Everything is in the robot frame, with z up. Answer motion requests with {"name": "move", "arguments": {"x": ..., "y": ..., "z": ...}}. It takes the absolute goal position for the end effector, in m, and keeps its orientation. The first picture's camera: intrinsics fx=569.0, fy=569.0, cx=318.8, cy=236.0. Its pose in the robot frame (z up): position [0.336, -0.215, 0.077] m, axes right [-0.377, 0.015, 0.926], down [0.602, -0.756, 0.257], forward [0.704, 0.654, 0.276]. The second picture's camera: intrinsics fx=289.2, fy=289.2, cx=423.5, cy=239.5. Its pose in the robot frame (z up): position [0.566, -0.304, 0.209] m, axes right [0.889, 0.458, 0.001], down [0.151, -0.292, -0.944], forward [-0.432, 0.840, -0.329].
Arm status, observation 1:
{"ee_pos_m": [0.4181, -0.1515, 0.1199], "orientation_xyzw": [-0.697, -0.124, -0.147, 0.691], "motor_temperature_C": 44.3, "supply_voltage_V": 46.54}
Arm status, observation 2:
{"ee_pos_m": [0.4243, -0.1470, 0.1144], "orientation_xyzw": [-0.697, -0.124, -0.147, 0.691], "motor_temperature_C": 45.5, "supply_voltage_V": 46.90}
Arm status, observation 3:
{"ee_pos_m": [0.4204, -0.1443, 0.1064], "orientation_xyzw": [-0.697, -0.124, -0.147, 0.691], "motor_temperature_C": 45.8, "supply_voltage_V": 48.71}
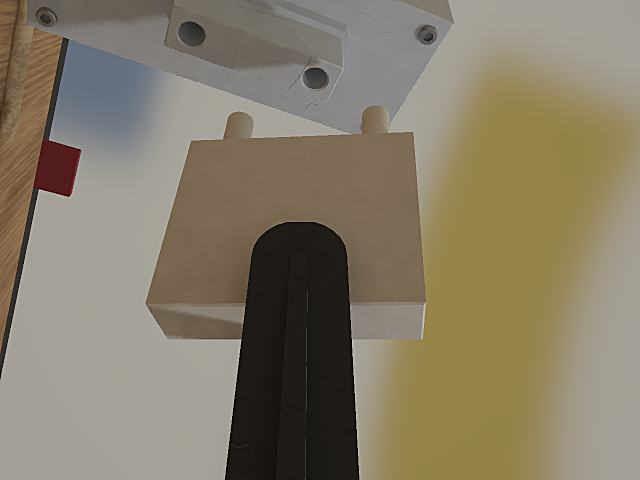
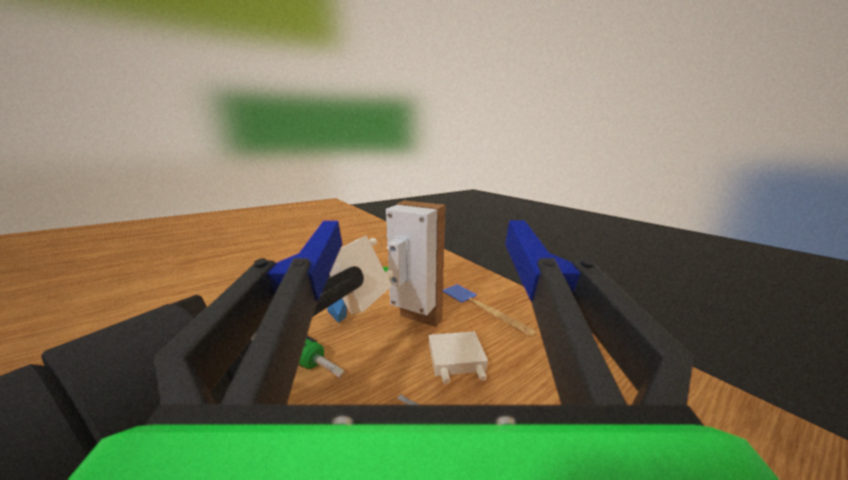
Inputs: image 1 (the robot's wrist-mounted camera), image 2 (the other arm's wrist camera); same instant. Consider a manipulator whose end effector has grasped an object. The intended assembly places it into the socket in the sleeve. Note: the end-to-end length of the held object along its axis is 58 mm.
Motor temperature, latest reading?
45.8 C
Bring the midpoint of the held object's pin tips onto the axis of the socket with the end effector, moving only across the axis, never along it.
{"name": "move", "arguments": {"x": 0.4206, "y": -0.1443, "z": 0.0914}}
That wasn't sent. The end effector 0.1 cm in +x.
{"name": "move", "arguments": {"x": 0.4214, "y": -0.1443, "z": 0.1064}}
